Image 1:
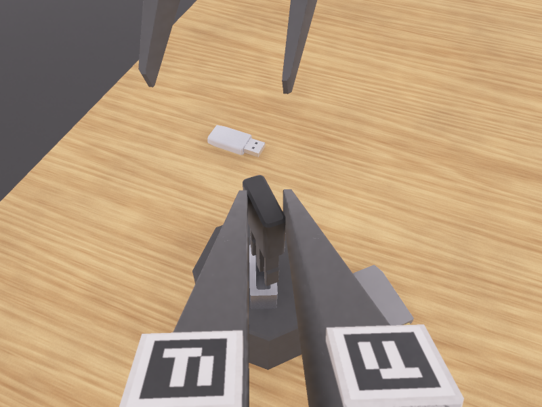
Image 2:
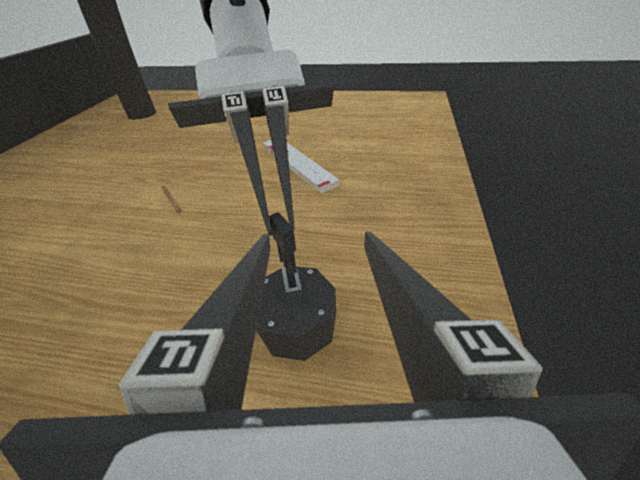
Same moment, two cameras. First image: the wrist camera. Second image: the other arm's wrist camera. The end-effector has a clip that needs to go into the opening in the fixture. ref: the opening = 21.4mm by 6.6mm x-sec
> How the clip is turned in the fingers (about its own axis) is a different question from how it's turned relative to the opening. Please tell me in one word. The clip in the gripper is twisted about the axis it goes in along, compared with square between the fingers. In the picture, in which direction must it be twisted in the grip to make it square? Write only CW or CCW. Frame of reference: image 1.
CW

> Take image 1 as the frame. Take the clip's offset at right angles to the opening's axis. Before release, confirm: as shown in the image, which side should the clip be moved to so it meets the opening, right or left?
Left

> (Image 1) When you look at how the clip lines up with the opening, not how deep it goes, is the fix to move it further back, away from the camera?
Yes

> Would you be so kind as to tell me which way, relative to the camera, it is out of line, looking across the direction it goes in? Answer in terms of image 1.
Toward the camera

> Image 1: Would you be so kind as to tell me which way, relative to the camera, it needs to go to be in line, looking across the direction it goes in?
Away from the camera

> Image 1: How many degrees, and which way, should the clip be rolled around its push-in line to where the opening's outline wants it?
20° clockwise.

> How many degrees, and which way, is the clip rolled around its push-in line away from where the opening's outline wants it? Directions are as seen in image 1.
20° counterclockwise.

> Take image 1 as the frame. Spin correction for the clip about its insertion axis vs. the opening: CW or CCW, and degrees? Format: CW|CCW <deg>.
CW 20
